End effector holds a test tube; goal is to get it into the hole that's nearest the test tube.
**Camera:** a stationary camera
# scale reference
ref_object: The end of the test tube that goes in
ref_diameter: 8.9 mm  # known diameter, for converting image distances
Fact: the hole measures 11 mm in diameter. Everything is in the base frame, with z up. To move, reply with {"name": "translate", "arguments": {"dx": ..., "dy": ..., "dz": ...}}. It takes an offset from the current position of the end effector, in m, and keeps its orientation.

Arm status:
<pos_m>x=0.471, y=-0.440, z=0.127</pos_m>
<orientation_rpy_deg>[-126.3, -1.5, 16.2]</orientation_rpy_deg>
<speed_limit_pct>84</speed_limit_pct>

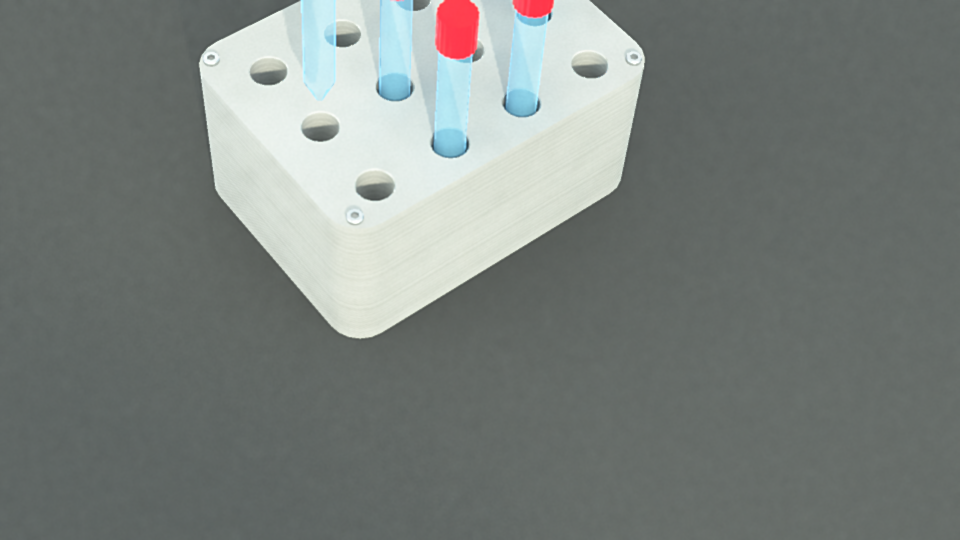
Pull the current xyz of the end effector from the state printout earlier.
x=0.471, y=-0.440, z=0.127
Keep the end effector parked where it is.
{"name": "translate", "arguments": {"dx": 0.000, "dy": 0.000, "dz": 0.000}}
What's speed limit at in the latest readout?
84%
